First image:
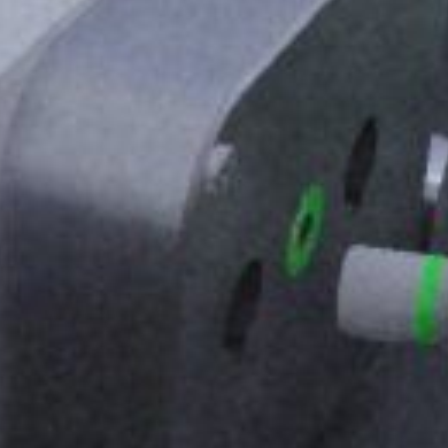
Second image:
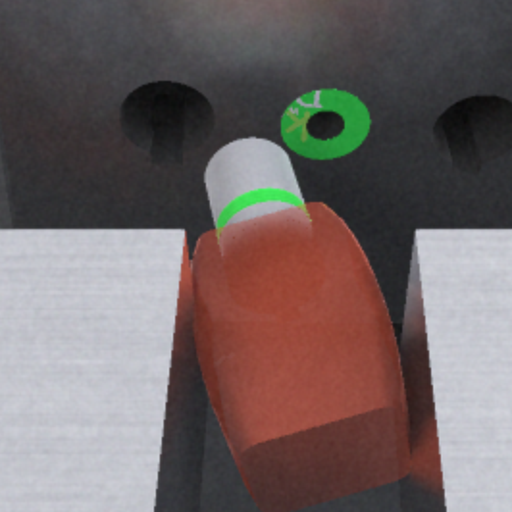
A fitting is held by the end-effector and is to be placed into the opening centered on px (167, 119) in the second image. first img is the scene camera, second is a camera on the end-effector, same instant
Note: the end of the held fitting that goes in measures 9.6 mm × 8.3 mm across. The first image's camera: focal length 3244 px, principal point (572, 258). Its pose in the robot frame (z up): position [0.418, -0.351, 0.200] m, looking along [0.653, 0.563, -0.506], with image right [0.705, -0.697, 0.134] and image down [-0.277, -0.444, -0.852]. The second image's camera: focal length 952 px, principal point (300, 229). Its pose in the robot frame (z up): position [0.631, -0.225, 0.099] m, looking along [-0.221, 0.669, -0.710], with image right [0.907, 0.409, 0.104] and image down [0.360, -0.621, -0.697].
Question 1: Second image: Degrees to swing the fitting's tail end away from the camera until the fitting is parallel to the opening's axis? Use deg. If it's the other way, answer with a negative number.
+4
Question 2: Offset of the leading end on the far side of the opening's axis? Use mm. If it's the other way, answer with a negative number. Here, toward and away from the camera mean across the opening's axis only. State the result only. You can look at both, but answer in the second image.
+0.2
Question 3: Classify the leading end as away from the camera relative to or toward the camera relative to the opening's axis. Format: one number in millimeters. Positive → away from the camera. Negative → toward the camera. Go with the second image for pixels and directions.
+0.2
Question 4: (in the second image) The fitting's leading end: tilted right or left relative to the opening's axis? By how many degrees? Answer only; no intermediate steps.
8 deg left
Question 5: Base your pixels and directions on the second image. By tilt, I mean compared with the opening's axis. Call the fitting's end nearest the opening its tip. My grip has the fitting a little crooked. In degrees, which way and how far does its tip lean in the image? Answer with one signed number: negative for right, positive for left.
8°
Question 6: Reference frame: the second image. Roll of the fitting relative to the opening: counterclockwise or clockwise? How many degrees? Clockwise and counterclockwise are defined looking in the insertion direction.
16 deg counterclockwise
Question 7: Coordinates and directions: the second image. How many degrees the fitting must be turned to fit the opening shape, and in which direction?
16° clockwise
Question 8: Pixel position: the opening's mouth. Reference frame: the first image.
(243, 306)
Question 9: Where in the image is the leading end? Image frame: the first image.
(346, 288)
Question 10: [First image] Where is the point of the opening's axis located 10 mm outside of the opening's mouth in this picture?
(342, 334)
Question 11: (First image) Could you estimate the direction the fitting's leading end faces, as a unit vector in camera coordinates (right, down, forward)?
[-0.99, -0.13, 0.10]
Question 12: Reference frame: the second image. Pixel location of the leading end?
(247, 171)
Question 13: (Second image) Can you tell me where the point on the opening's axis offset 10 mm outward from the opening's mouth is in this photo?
(163, 188)
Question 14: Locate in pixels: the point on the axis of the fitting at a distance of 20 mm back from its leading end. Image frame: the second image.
(290, 325)
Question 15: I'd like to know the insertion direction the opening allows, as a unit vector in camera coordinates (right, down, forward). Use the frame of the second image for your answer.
[-0.07, -0.72, 0.69]
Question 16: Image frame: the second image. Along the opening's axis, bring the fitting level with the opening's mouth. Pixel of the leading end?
(245, 121)
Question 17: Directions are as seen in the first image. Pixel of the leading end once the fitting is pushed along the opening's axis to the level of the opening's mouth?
(274, 267)
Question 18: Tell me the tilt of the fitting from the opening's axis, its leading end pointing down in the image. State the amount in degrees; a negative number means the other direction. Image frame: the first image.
+8
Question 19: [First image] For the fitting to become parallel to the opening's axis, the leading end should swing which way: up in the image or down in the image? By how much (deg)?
8 deg up
